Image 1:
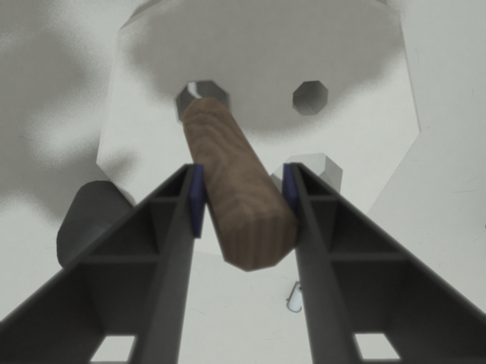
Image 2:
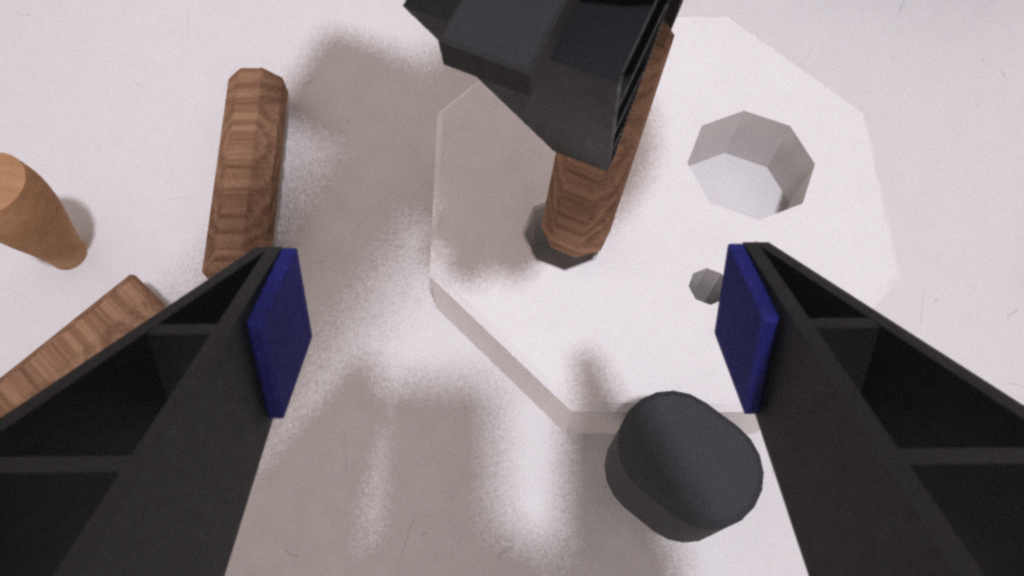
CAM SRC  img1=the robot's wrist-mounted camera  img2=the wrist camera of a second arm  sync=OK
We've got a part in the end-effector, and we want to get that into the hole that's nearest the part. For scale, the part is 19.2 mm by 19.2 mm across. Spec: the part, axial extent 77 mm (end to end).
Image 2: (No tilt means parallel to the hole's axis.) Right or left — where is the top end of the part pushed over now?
It is pushed over to the right.

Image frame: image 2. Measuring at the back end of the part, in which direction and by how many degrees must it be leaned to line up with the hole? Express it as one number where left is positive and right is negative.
+3.3°

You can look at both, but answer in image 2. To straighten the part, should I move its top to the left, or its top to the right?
Top to the left

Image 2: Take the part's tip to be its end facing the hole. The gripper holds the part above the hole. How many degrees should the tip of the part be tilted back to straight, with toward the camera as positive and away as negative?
-8.1°

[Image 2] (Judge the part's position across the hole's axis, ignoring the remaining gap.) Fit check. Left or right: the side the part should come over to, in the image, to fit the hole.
Left

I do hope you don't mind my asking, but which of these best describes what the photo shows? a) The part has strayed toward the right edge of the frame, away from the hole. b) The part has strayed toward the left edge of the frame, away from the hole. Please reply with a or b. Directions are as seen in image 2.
a
